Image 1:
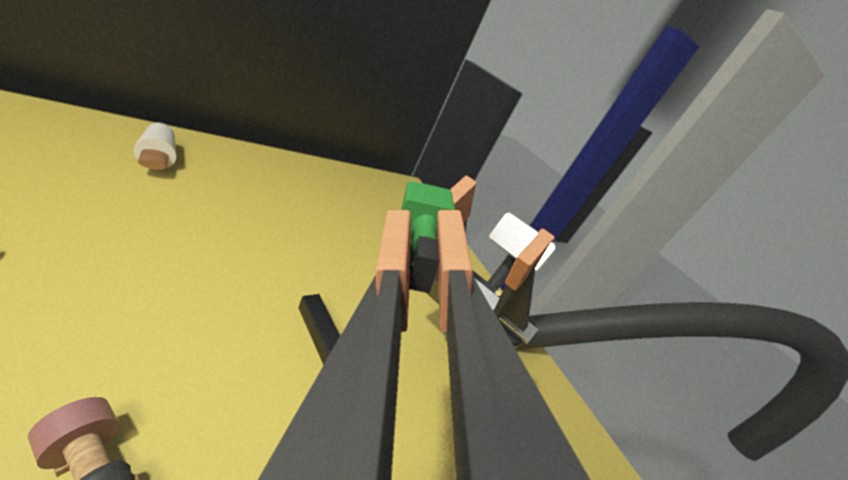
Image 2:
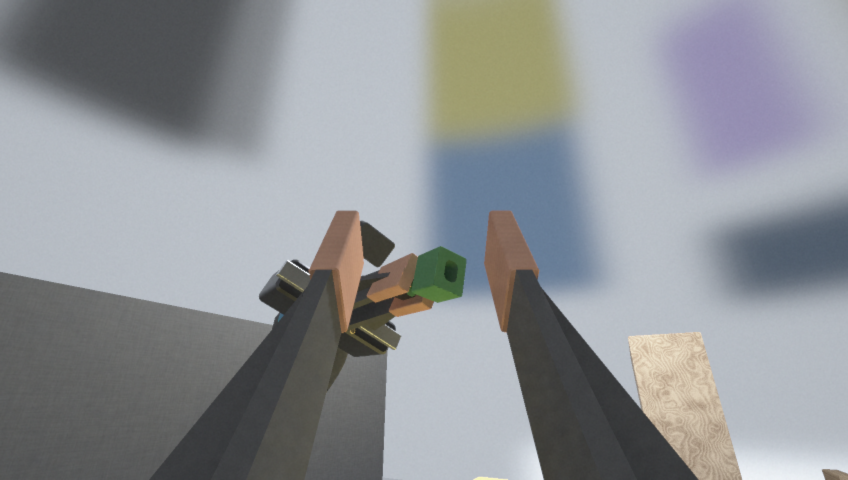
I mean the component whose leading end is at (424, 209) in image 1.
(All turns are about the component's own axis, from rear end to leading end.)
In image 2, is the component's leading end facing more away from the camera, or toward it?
toward

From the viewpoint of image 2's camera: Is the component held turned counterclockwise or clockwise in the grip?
counterclockwise
